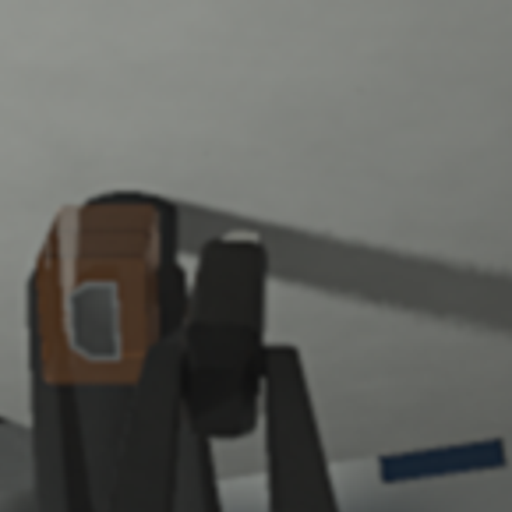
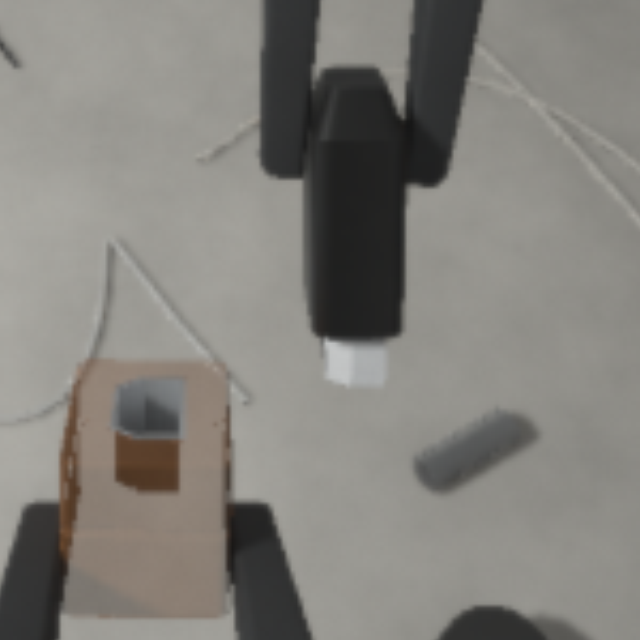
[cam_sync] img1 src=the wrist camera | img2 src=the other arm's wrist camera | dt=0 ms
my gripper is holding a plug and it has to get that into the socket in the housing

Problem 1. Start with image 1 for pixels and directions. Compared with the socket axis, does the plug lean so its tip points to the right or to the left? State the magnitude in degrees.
Right, 3°
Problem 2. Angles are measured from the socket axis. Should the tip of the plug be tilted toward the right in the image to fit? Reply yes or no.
no
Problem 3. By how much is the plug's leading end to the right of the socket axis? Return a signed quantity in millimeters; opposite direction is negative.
26.1
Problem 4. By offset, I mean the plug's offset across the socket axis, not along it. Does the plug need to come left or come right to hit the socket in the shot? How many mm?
Left, 26.1 mm
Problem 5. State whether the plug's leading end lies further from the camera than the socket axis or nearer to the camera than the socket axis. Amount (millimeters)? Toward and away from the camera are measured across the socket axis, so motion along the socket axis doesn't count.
Nearer, 18.3 mm
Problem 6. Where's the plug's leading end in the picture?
(236, 266)
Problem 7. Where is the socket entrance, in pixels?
(93, 321)
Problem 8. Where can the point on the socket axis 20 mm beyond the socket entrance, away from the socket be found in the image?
(75, 381)
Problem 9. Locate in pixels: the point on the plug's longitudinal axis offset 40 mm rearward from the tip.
(218, 392)
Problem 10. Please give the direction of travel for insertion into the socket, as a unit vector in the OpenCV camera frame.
[0.03, -0.28, 0.96]
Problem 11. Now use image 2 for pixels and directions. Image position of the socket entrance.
(149, 407)
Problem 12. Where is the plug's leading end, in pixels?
(351, 363)
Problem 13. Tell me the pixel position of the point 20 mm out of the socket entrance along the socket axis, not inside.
(149, 271)
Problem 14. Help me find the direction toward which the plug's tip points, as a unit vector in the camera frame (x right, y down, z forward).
[0.04, 0.95, 0.30]
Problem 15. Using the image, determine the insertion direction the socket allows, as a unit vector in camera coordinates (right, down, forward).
[-0.01, 0.95, 0.30]
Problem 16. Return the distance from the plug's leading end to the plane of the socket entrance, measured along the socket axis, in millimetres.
0.7 mm
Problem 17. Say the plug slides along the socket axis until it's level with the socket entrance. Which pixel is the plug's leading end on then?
(350, 367)
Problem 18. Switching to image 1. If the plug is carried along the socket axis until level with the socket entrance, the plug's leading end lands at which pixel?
(236, 264)
